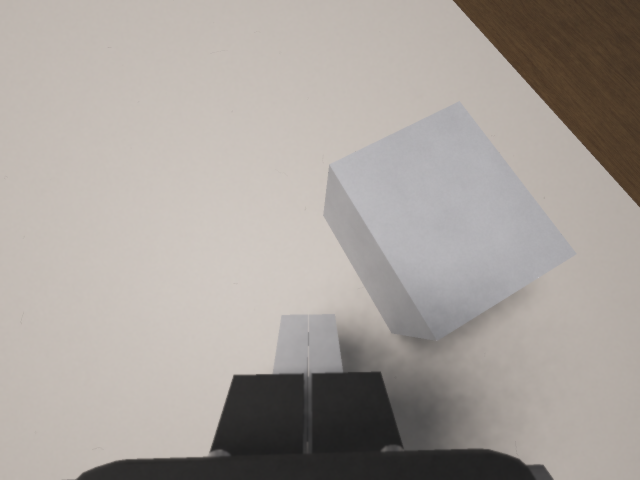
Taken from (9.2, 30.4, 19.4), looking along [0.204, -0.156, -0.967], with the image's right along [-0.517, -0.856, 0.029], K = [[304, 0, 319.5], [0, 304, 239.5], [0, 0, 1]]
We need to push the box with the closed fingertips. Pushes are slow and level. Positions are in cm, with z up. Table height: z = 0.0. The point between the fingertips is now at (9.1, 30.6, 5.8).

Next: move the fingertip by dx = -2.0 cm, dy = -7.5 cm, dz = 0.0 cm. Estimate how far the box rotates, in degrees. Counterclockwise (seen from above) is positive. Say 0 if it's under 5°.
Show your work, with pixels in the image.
The push goes from (308, 323) to (471, 273).
In the image, it goes mostly right.
The center of mass is at (421, 230). Projected to the push's height, it's at (439, 216).
The push's line passes below the center of mass.
Pushing right, below the center of mass, turns it counterclockwise.
Answer: 36
